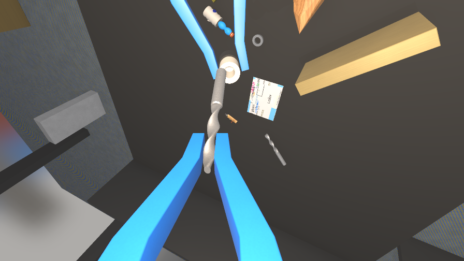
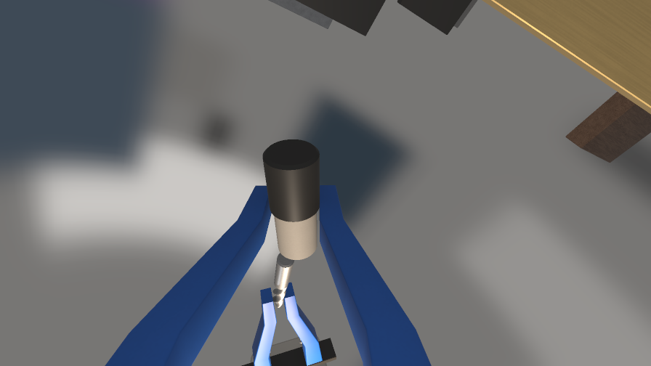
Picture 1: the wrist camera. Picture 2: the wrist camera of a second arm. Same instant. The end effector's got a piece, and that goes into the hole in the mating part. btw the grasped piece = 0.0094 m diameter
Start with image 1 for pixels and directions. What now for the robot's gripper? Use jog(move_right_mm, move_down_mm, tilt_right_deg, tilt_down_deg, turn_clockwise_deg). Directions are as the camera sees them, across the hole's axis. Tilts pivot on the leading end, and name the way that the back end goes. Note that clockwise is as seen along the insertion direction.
jog(7.4, 2.9, 4, -21, 0)
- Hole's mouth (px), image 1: (229, 73)
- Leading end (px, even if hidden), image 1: (221, 71)
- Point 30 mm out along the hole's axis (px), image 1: (229, 82)
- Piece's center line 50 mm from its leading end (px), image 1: (216, 109)
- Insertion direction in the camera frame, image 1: [-0.02, -0.50, 0.87]
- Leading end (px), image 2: (285, 258)
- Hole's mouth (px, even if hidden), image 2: (297, 244)
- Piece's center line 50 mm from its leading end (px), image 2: (280, 284)
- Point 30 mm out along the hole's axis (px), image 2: (300, 278)
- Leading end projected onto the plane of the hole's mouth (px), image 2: (285, 251)
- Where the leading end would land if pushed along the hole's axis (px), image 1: (221, 70)
